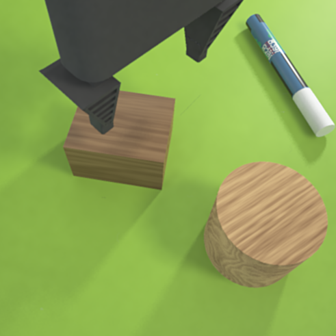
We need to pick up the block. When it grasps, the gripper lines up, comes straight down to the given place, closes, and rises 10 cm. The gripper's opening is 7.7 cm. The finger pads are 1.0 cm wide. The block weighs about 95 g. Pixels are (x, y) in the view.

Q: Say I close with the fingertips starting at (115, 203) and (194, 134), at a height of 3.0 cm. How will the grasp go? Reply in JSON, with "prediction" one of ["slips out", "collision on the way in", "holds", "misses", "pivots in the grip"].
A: {"prediction": "slips out"}
